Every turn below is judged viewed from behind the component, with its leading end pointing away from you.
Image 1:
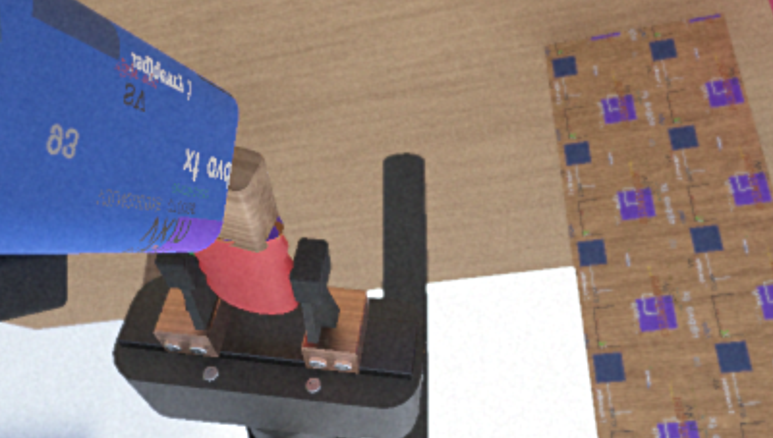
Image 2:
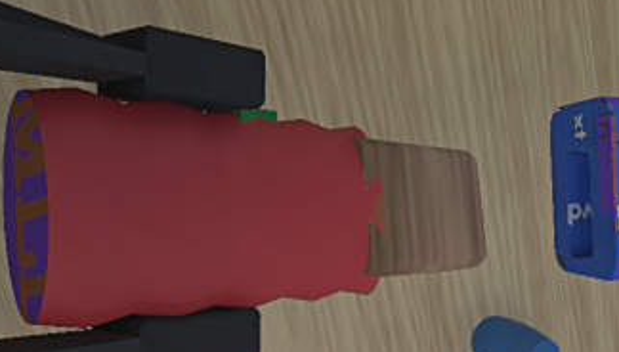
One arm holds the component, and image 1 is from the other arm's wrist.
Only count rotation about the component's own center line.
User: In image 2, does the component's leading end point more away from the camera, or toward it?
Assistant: Away
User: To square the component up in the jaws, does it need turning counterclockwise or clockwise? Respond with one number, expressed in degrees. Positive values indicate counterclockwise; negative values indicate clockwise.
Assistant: -9
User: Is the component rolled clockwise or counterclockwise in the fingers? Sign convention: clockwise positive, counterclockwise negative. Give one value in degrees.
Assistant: -9
